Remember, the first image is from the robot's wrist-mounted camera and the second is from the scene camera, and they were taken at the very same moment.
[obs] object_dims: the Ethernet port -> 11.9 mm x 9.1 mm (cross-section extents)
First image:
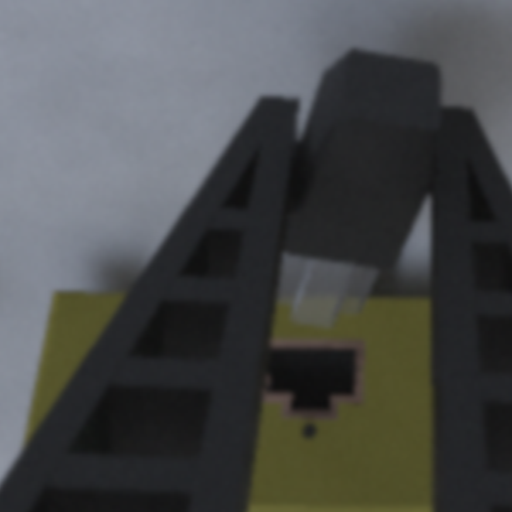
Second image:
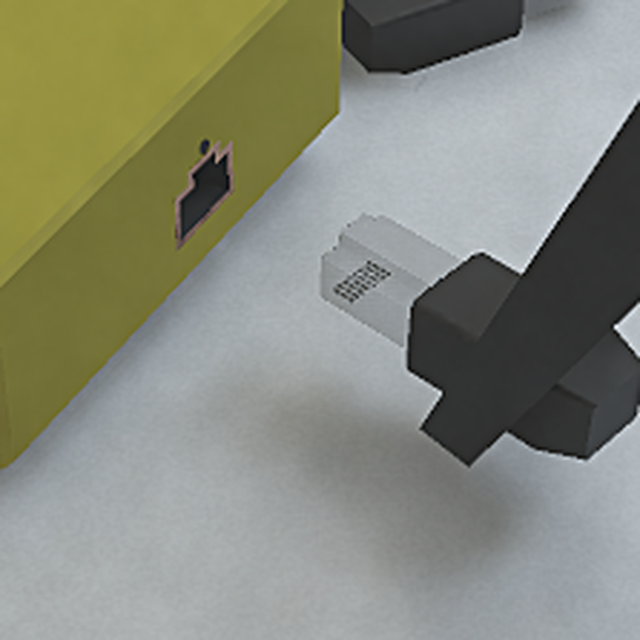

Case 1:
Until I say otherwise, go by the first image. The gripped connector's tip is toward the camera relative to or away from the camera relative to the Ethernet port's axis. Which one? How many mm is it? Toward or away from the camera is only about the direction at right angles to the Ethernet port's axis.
0 mm

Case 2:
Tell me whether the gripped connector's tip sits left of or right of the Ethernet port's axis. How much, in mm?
0 mm

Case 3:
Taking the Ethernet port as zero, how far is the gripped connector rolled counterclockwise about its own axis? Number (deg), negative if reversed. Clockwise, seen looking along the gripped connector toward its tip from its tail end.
-2

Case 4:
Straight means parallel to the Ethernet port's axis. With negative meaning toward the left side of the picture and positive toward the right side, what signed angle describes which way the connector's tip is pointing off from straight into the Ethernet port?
-11°

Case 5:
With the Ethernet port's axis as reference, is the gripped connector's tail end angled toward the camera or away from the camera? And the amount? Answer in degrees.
0°

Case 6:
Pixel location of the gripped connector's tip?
[314, 285]

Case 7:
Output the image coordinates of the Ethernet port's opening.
[312, 370]

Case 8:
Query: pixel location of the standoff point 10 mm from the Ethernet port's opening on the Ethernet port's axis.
[313, 334]

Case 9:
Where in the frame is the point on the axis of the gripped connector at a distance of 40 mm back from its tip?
[391, 94]

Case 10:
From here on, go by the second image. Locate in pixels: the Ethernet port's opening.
[204, 195]

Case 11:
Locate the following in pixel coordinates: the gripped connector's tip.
[349, 254]

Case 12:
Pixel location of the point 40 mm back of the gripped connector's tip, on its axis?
[609, 409]

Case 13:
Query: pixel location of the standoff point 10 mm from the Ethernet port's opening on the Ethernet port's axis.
[269, 221]

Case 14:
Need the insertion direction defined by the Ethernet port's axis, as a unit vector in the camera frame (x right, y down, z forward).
[-0.81, -0.37, 0.45]

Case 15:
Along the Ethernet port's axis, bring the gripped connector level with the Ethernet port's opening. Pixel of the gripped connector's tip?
[204, 196]

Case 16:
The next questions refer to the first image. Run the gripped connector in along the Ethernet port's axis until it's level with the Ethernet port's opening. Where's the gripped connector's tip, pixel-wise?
[312, 369]
